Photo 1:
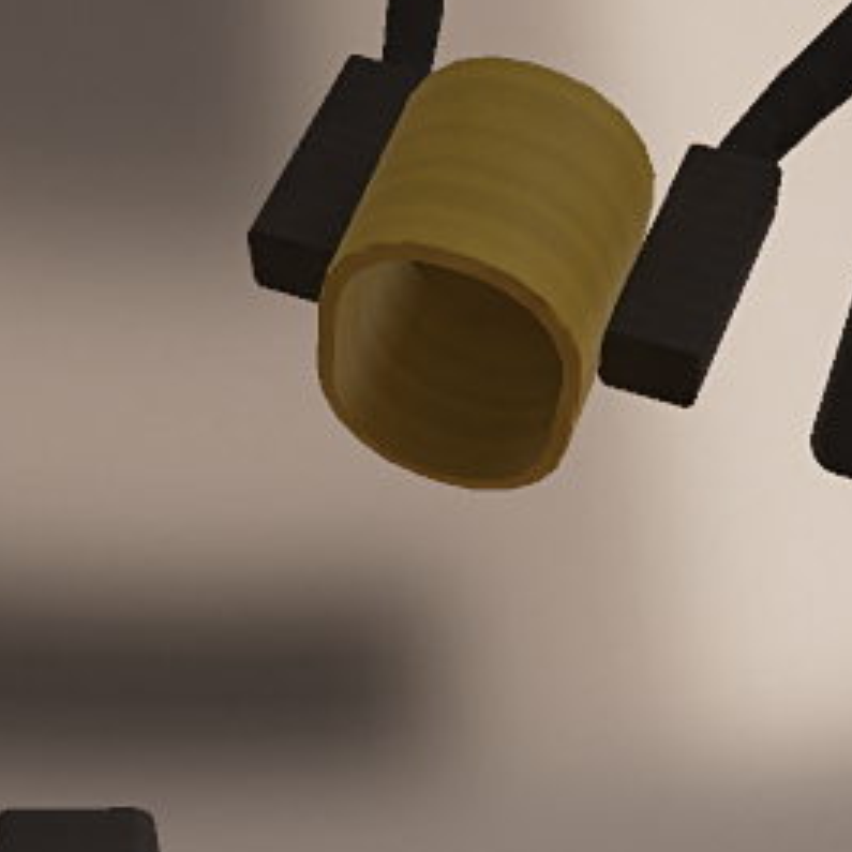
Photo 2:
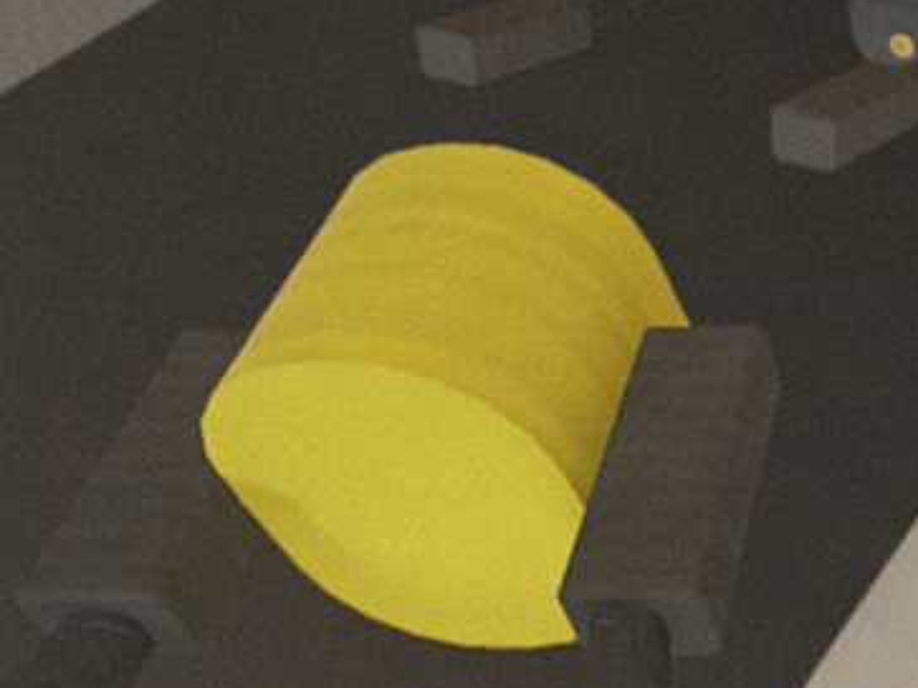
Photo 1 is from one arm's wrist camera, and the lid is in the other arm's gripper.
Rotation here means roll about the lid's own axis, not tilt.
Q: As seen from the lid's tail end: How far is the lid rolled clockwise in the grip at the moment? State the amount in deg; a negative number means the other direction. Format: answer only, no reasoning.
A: -7
